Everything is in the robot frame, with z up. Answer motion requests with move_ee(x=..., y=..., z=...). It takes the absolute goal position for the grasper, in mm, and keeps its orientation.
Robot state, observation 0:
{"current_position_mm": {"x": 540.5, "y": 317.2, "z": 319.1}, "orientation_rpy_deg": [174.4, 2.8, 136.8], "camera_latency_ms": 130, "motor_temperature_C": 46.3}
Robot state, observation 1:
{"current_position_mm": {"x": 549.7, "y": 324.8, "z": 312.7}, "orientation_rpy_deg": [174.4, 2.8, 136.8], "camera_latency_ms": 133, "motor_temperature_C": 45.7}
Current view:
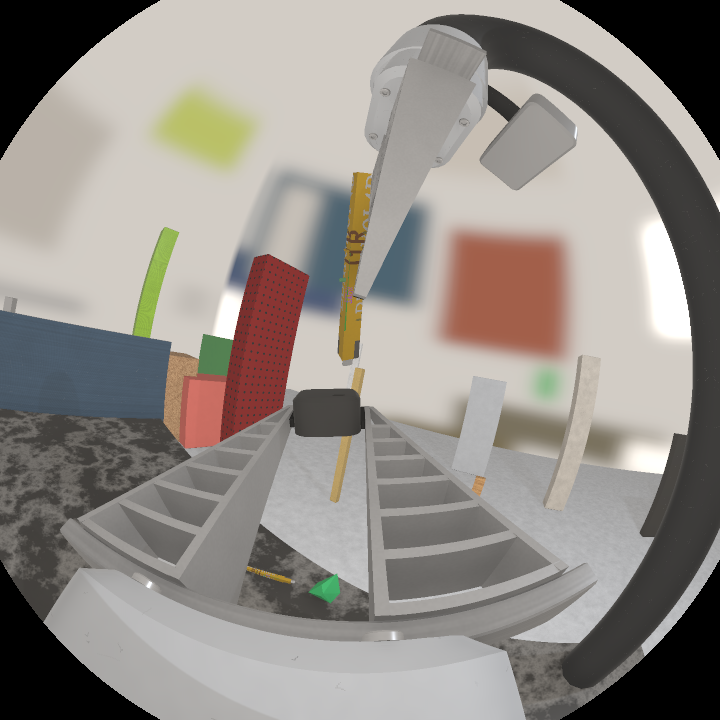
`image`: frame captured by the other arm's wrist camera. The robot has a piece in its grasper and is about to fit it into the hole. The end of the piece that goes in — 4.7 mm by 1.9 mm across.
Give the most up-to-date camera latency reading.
133 ms
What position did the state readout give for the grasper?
{"x": 549.7, "y": 324.8, "z": 312.7}
